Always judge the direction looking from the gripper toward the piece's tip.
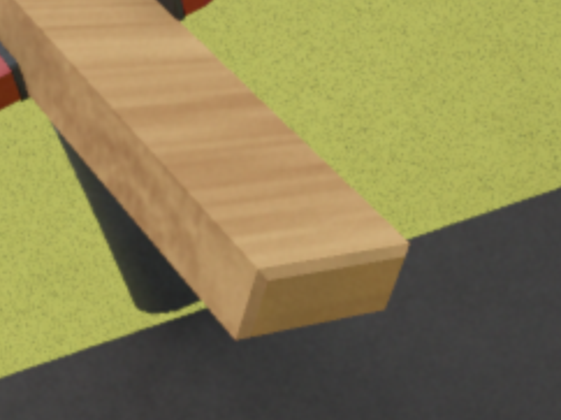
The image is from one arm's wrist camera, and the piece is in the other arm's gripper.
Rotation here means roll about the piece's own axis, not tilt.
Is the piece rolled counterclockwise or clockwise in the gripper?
counterclockwise
